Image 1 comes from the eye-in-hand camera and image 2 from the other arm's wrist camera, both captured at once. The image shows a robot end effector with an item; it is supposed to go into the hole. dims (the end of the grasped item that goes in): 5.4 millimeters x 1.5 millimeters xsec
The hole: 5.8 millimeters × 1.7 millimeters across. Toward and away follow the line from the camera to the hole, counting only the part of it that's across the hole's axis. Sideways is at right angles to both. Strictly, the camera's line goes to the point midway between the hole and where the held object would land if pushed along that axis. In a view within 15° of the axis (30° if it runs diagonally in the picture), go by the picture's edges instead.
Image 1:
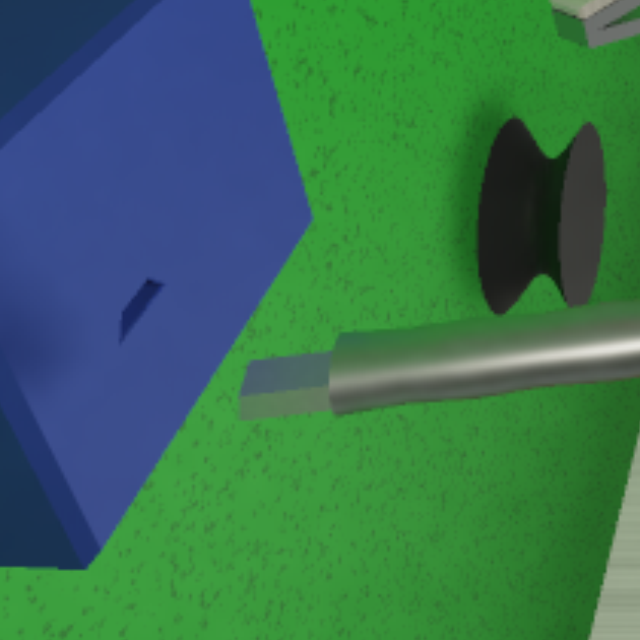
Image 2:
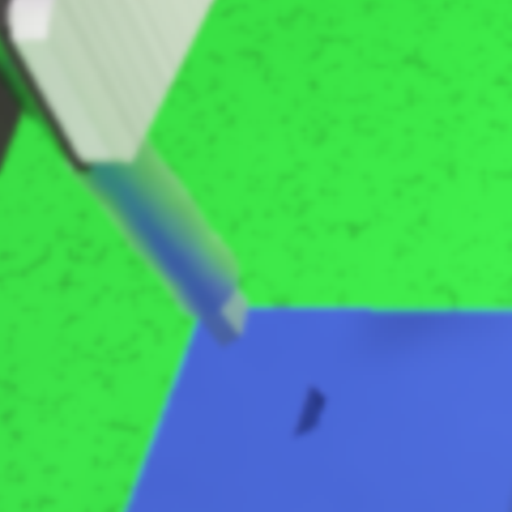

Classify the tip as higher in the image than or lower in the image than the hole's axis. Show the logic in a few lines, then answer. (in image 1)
Tip at (246, 384), hole at (139, 304)
Gap along the axis ≈ 8.5 mm
Pushed straight in, it lands at (137, 380)
Its miss has a component of 77.9 px toward the bottom of the picture
Scale that way ≈ 14.18 px/mm
Offset = 77.9 / 14.18 = 5.5 mm
Answer: lower
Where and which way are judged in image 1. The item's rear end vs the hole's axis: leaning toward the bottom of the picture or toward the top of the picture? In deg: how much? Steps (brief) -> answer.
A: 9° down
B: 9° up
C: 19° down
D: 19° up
Tip at (246, 384)
20 mm back along its center line: (517, 352)
If it were straight, that would be at (506, 394)
The difference has a component of 42.2 px toward the top of the picture
At about 14.05 px/mm, that's 42.2 / 14.05 = 3.0 mm
Its rear end leans asin(3.0 / 20) = 9° that way, so its tip points toward the bottom of the picture
Answer: B
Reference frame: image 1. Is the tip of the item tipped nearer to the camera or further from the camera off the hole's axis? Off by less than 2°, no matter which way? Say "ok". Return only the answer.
nearer
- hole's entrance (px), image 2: (311, 410)
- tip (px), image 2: (236, 320)
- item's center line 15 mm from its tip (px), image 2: (168, 230)
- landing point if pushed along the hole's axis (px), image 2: (264, 383)
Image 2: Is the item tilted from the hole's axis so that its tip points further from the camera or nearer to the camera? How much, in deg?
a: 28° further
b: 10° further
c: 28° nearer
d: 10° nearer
b
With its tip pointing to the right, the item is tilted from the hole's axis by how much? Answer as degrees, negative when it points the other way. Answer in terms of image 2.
+7
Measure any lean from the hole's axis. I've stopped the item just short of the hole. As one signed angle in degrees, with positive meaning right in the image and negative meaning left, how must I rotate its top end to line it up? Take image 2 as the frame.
7°
